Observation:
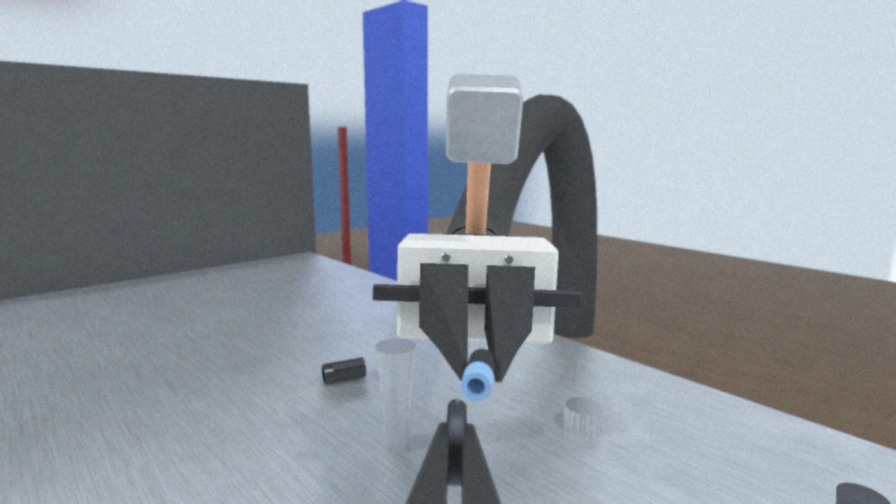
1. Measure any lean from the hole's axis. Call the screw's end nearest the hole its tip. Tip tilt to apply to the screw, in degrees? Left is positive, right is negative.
-7°
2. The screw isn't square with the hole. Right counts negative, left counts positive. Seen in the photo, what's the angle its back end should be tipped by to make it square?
7°
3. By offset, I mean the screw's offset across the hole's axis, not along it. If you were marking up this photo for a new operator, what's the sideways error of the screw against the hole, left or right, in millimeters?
Left, 3.5 mm
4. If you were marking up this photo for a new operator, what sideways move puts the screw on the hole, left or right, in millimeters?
Right, 3.5 mm
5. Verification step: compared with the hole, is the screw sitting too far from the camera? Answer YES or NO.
NO
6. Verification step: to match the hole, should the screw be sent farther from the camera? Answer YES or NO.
YES
